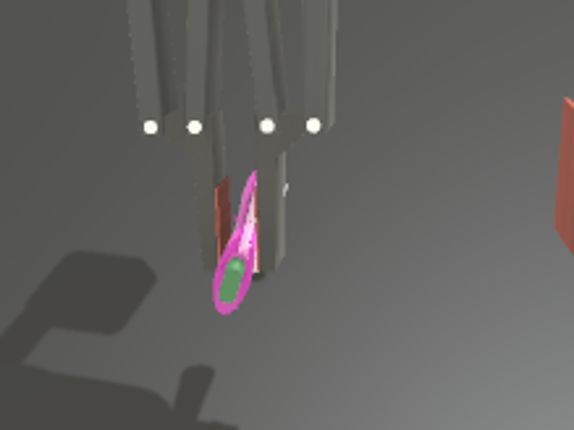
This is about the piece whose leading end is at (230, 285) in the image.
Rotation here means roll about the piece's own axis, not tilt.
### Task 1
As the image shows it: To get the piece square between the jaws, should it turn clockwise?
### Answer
No
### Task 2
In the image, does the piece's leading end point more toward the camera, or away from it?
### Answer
Toward
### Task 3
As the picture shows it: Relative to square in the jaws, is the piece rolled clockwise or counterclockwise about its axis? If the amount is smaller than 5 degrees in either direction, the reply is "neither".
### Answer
Clockwise
